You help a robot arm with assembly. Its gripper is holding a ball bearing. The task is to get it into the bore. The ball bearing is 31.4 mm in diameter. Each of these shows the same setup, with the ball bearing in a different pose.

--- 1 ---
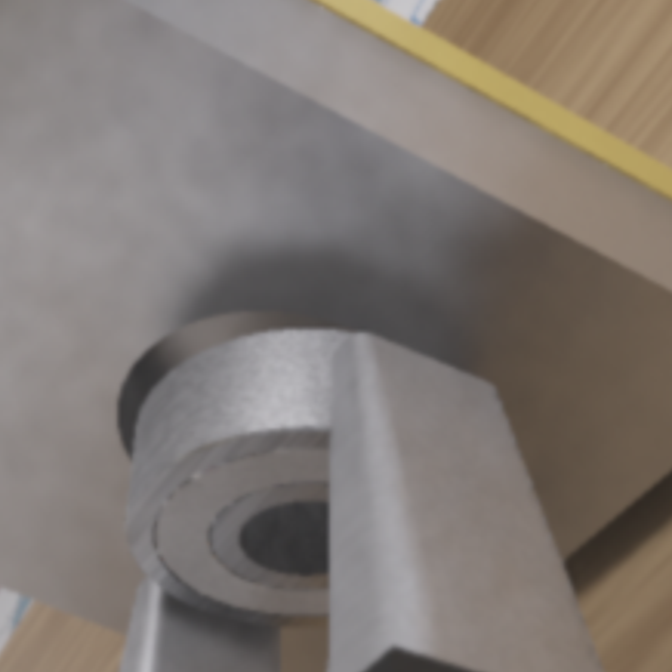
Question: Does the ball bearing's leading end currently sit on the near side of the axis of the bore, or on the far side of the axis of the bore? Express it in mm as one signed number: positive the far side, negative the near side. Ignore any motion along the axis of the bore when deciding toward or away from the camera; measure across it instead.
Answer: -4.4
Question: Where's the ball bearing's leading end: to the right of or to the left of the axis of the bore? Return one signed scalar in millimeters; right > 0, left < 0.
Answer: 3.0
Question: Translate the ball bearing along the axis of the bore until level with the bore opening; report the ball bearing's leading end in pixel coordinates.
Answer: [309, 403]
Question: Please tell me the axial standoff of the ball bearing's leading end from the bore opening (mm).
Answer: 4.8 mm

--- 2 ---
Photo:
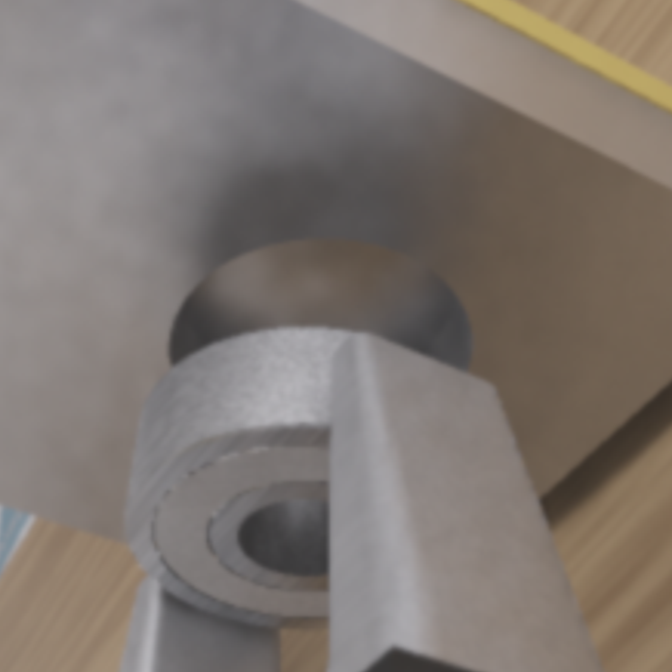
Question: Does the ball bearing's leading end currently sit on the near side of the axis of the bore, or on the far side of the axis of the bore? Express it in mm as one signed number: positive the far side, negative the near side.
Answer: -3.1
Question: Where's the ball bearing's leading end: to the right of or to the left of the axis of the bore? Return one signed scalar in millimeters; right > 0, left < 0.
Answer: -1.5
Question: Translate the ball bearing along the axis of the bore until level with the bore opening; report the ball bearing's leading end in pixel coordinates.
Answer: [305, 333]
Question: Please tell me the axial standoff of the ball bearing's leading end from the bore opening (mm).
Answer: 14.2 mm

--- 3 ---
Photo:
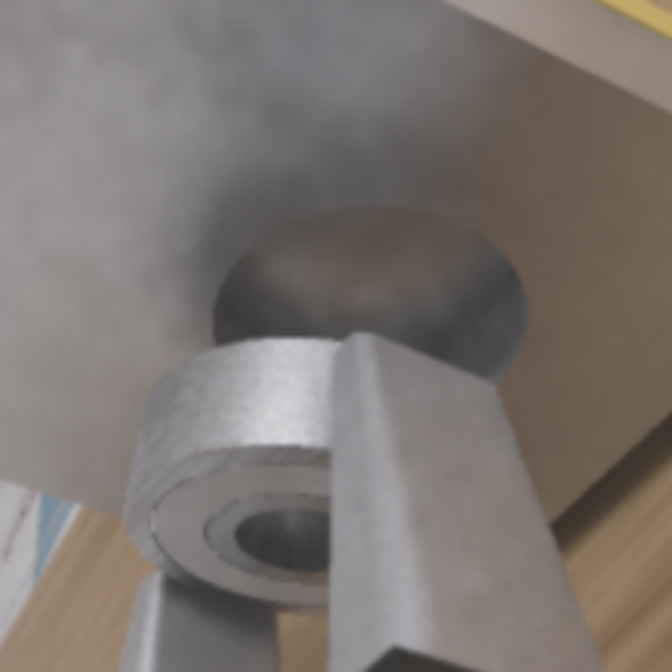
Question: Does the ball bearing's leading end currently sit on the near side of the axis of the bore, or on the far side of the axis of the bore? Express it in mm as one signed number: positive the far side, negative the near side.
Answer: 1.3
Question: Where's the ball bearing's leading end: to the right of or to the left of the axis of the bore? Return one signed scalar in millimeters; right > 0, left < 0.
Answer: -6.0
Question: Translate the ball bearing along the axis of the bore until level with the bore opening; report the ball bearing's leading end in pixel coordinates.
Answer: [310, 340]
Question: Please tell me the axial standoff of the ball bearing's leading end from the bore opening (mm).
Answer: 12.7 mm

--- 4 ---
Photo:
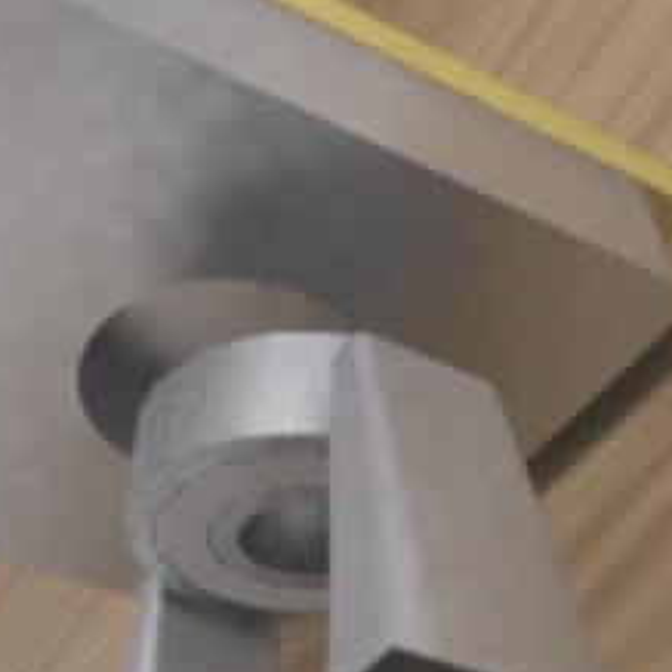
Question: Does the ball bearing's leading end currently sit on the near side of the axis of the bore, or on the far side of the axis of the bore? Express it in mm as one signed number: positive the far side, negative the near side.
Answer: -7.6
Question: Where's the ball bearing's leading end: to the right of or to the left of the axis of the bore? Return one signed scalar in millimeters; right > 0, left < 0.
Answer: 7.9
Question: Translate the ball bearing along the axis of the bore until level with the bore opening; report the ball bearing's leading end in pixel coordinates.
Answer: [305, 339]
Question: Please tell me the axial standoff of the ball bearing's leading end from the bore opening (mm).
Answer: 13.0 mm

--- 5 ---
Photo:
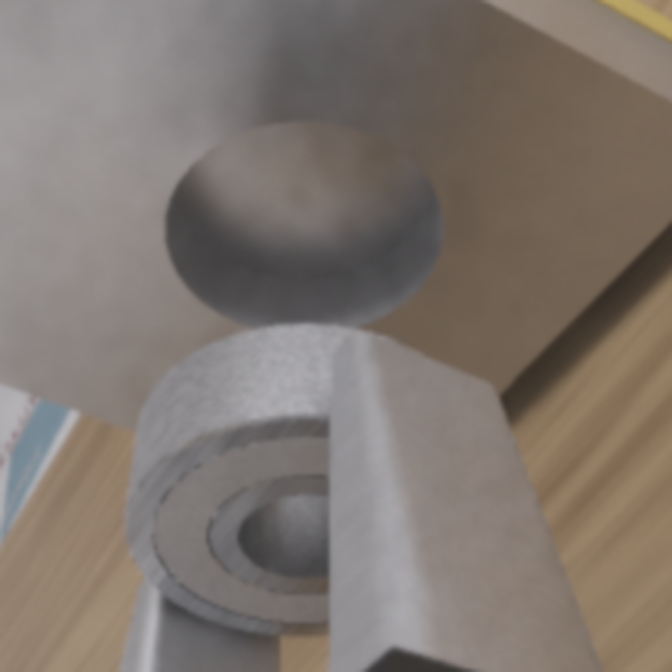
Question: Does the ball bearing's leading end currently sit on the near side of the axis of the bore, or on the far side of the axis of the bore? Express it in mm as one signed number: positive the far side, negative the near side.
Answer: 0.0
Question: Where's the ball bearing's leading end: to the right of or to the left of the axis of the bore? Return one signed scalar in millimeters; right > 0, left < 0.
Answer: 0.0
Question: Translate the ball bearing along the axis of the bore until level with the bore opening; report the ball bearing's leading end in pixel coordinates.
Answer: [304, 236]
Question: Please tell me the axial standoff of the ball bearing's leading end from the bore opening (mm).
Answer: 30.0 mm
